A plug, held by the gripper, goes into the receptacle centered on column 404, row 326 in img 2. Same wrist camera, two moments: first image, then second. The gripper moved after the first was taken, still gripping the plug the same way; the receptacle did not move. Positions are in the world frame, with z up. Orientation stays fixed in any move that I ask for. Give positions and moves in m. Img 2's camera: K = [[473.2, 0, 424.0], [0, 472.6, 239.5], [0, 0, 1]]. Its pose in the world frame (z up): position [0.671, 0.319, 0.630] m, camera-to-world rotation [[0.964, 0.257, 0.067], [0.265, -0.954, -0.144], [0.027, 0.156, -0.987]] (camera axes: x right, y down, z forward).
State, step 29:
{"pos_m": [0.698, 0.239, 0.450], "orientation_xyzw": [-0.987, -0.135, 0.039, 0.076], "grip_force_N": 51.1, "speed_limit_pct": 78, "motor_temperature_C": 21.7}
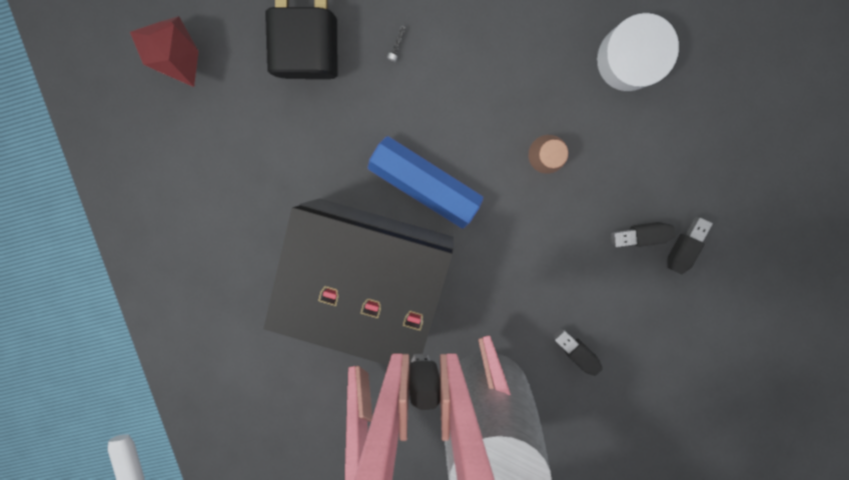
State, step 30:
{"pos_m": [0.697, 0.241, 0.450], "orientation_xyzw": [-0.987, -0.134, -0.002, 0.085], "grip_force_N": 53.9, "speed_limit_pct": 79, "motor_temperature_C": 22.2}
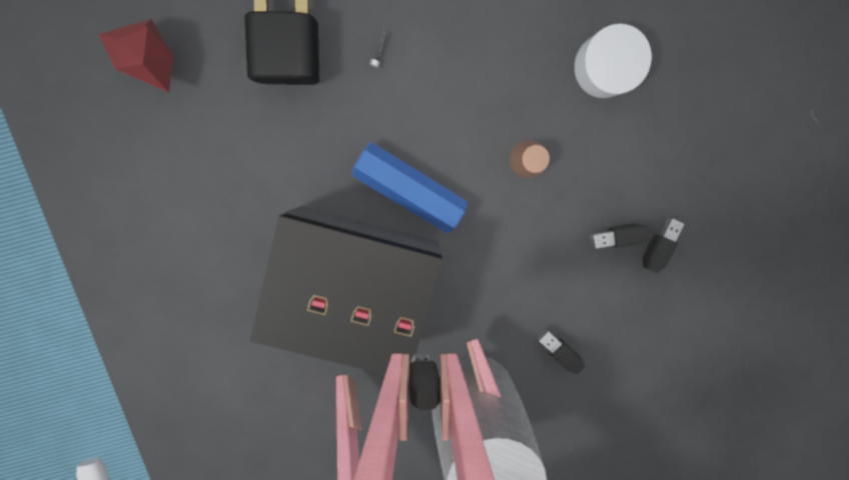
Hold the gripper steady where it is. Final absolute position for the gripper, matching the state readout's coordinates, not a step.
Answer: [0.697, 0.241, 0.450]
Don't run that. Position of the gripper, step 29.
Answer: [0.698, 0.239, 0.450]
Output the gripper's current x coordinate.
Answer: 0.697 m
